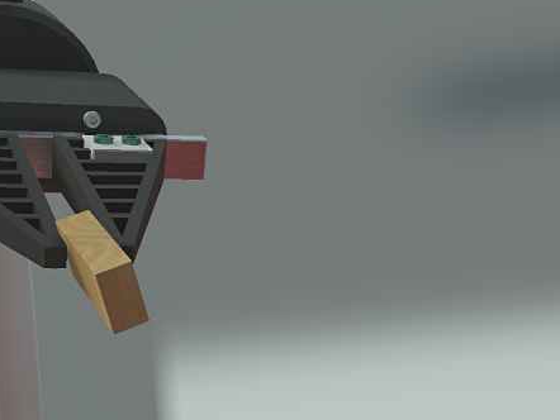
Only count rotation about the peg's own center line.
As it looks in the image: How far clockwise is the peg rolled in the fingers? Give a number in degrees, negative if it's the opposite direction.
-19
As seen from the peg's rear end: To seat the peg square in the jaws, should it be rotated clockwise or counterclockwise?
counterclockwise
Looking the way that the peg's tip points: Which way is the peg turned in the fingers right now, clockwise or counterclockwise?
clockwise
